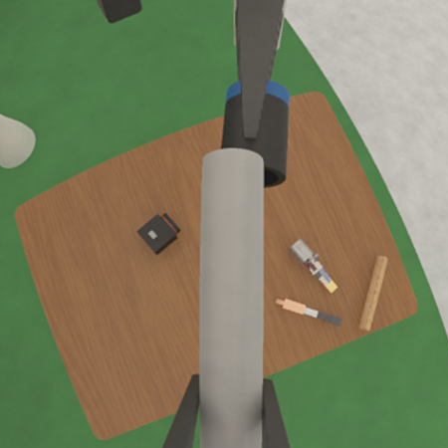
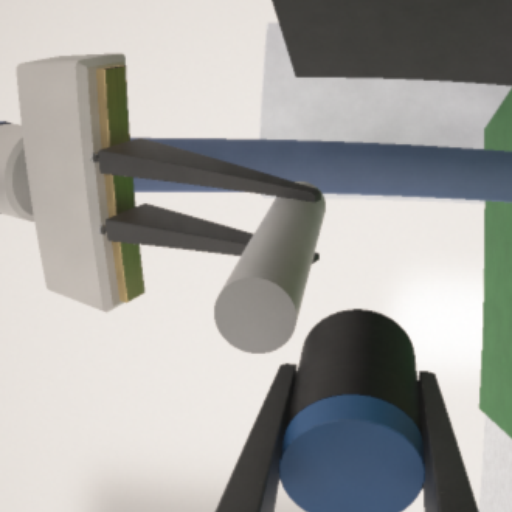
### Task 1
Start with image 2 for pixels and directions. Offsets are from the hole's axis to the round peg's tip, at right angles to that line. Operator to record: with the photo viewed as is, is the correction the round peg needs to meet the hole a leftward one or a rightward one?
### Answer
Rightward

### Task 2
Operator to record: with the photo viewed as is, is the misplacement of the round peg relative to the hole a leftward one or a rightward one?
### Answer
Leftward

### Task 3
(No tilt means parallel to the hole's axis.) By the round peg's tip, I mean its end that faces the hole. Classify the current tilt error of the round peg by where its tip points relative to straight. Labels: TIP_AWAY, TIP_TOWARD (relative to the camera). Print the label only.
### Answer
TIP_TOWARD

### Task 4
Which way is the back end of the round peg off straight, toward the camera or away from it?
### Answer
Away from the camera, by 4°.

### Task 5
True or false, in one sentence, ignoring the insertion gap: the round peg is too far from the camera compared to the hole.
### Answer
False, it is not too far from the camera.

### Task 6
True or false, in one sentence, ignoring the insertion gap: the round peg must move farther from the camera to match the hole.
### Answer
True, it must move farther from the camera.

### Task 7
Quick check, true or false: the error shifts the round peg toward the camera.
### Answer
True
